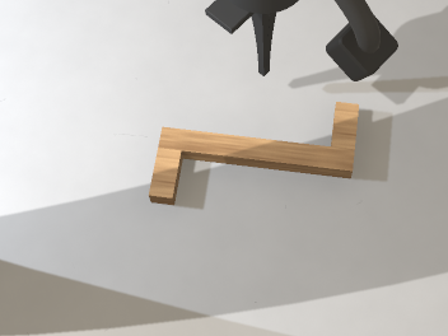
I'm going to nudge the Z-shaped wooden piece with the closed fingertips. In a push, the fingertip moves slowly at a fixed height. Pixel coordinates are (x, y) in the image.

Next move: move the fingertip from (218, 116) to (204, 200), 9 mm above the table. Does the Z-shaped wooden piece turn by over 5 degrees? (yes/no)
yes
